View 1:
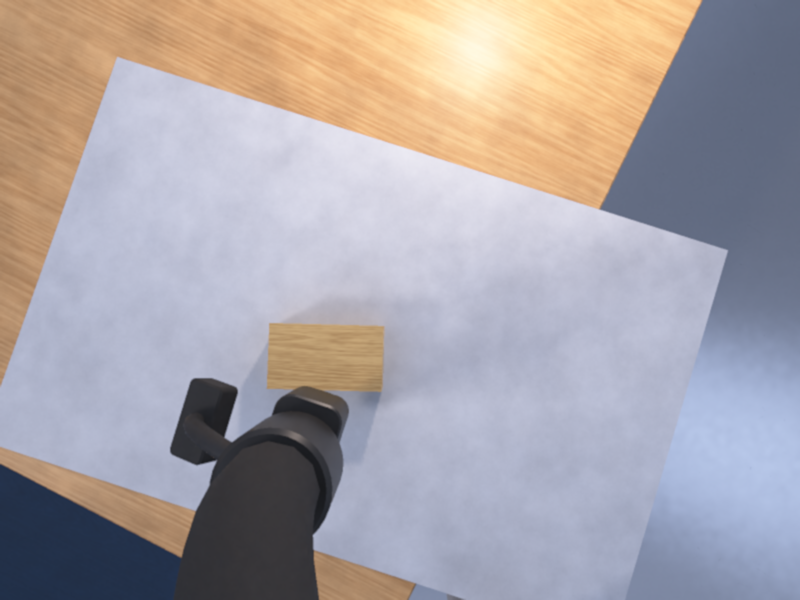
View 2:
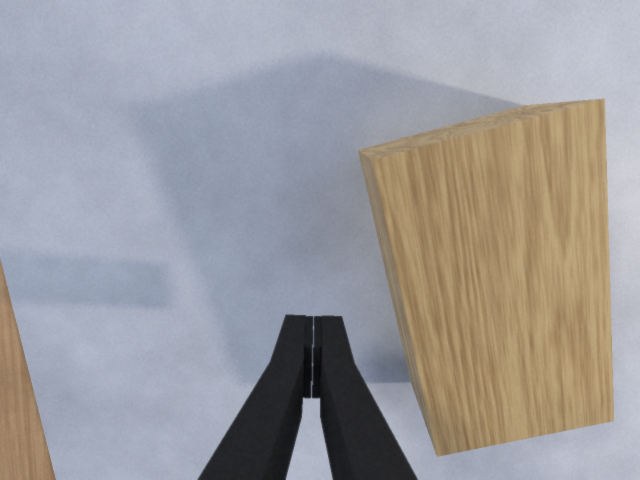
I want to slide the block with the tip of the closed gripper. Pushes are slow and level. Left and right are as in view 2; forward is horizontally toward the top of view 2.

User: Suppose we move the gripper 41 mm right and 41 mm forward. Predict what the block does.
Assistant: It slides, and turns clockwise by about 25° (seen from above).

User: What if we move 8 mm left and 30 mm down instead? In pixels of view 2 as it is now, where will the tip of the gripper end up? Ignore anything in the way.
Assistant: (294, 300)
